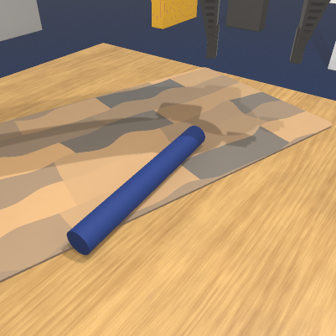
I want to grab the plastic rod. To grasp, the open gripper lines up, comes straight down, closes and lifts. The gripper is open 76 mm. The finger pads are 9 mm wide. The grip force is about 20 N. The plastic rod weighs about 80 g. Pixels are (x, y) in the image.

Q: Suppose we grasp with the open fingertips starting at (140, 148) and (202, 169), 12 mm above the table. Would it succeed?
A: Yes.
